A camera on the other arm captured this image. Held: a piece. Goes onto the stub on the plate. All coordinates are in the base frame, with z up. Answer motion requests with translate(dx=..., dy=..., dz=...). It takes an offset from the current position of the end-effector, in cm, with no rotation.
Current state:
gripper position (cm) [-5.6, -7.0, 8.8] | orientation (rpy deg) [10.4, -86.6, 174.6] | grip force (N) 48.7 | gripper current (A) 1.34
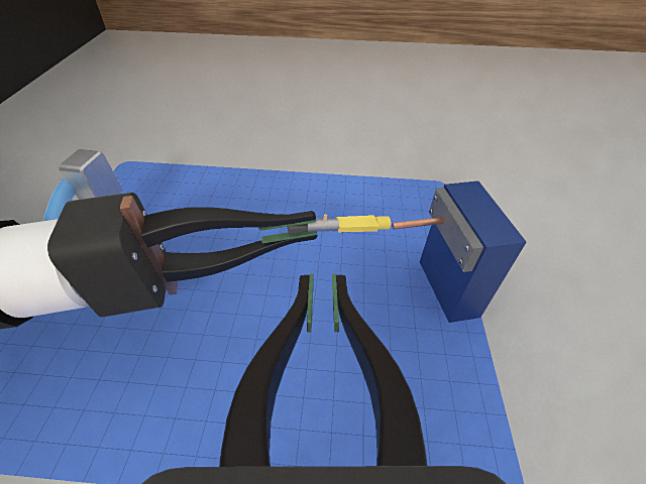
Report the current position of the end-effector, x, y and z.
[-5.6, -7.0, 8.8]
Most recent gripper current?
1.34 A
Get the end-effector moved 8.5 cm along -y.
translate(dx=0.0, dy=-8.5, dz=0.0)
